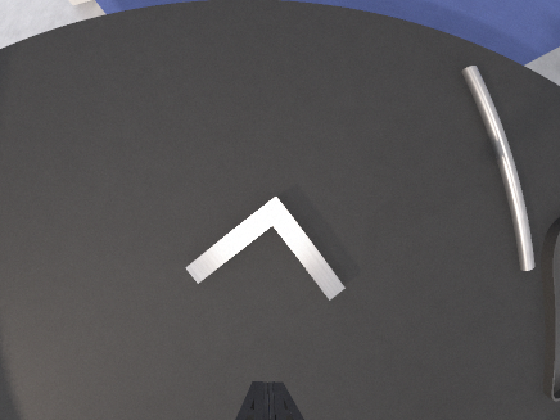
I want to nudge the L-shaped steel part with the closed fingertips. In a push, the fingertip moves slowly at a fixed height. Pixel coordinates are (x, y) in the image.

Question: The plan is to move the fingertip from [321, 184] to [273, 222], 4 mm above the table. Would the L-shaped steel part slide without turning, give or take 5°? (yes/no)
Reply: no
